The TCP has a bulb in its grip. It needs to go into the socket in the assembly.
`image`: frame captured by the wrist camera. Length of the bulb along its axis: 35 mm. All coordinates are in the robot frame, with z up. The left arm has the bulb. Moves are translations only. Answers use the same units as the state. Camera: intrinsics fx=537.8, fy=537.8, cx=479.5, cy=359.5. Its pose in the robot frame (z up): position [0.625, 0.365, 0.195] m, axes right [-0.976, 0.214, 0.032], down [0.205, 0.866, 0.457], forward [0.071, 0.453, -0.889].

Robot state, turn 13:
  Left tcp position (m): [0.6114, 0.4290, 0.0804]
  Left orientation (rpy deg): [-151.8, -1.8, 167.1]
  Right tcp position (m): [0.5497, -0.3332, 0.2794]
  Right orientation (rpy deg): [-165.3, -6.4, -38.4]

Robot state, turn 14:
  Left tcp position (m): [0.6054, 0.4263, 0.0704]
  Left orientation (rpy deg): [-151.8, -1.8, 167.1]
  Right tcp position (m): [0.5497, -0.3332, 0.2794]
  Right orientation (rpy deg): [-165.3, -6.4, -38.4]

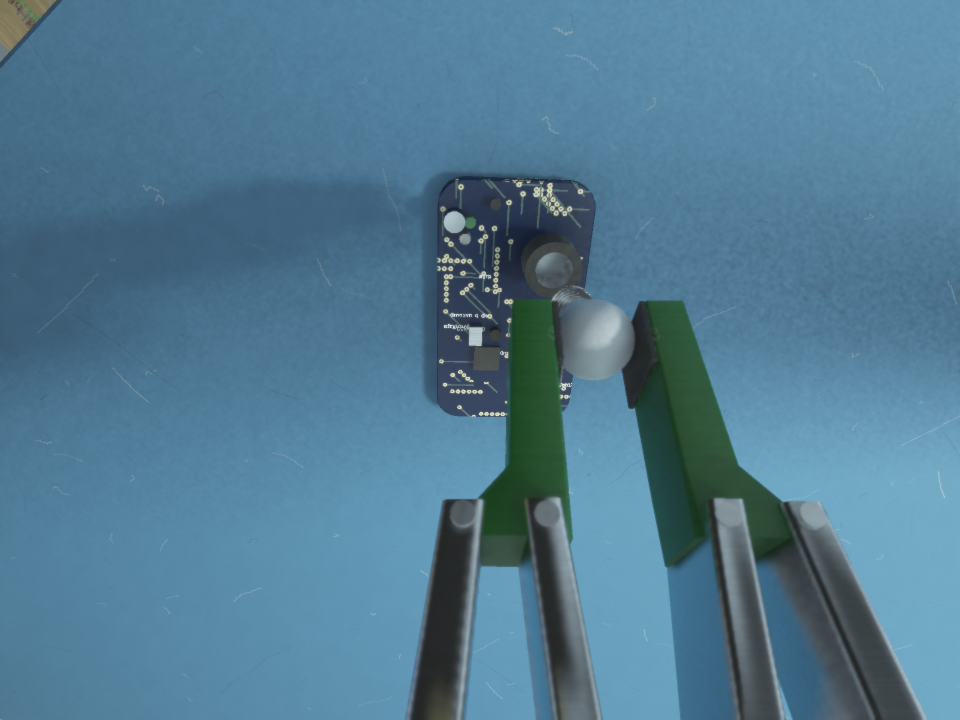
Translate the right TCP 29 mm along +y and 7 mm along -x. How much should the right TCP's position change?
[-0.0070, 0.0290, 0.0000]
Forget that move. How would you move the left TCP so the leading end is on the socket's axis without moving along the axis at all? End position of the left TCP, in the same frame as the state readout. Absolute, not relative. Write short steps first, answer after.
Now at [0.6054, 0.4263, 0.0704]
Move by [-0.0001, 0.0000, 0.0000]
x: 0.6054 - 0.0001 = 0.6053
y: 0.4263 + 0.0000 = 0.4263
z: 0.0704 + 0.0000 = 0.0704
So: [0.6053, 0.4263, 0.0704]
